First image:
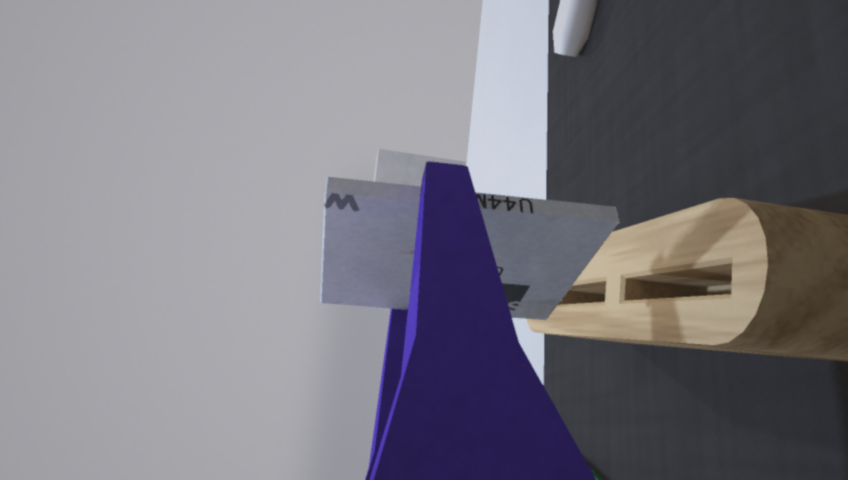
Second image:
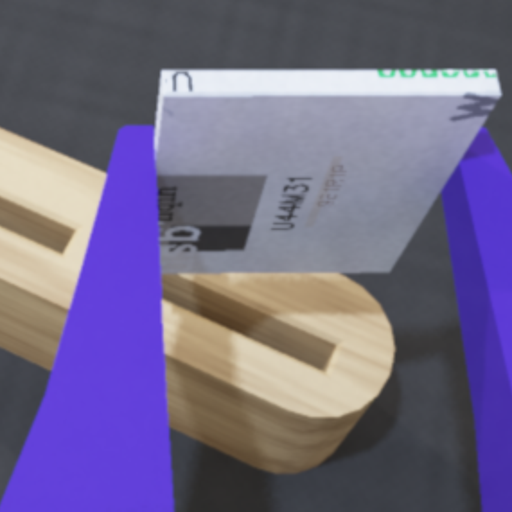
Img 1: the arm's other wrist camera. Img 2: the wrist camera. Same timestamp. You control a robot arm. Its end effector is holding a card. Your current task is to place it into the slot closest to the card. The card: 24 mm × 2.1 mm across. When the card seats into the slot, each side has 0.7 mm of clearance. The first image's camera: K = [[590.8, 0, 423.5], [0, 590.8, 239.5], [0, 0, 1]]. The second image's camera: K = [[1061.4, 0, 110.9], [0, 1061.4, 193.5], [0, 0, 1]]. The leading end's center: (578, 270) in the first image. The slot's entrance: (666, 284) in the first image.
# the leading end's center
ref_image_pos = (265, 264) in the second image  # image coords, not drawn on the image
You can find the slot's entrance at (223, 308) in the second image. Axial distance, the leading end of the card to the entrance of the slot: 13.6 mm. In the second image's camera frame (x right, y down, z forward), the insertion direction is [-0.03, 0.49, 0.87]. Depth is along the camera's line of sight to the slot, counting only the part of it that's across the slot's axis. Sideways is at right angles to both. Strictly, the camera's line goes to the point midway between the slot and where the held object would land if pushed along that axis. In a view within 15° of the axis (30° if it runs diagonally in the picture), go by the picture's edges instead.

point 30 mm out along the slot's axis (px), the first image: (447, 256)
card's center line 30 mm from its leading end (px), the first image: (339, 249)
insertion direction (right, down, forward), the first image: [0.98, 0.13, 0.13]
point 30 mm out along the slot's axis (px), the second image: (268, 166)
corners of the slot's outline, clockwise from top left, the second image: (124, 248), (338, 343), (327, 371), (111, 274)
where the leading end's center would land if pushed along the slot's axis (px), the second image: (245, 318)
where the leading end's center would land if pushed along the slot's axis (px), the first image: (677, 283)
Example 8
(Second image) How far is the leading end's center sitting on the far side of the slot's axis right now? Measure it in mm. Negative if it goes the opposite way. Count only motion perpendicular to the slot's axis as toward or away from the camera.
-0.3
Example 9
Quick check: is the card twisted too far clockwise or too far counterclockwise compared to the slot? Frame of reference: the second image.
counterclockwise
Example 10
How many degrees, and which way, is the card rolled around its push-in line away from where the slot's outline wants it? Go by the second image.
26.4° counterclockwise.
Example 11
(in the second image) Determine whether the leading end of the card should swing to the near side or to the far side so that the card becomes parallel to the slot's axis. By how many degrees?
near side, 2.1°
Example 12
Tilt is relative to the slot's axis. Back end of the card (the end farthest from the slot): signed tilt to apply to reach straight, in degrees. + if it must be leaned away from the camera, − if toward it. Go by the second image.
2.1°
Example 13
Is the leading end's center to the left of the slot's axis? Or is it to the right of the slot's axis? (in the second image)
right
